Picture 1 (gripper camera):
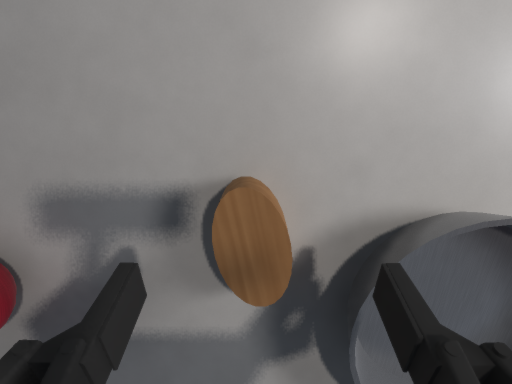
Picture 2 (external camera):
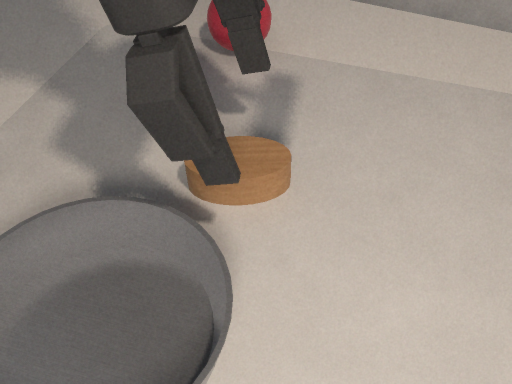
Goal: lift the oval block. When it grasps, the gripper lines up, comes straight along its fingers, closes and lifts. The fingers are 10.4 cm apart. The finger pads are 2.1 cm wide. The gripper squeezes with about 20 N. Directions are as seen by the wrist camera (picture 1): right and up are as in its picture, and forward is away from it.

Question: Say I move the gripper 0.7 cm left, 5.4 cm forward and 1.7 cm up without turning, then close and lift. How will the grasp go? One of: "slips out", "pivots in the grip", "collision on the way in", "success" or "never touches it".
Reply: success

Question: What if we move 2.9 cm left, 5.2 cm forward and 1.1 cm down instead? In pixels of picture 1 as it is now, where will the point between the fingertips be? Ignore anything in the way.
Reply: (211, 271)

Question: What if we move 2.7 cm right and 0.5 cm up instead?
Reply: (318, 269)

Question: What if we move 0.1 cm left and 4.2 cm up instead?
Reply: (257, 186)

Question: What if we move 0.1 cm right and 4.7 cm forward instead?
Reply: (260, 256)
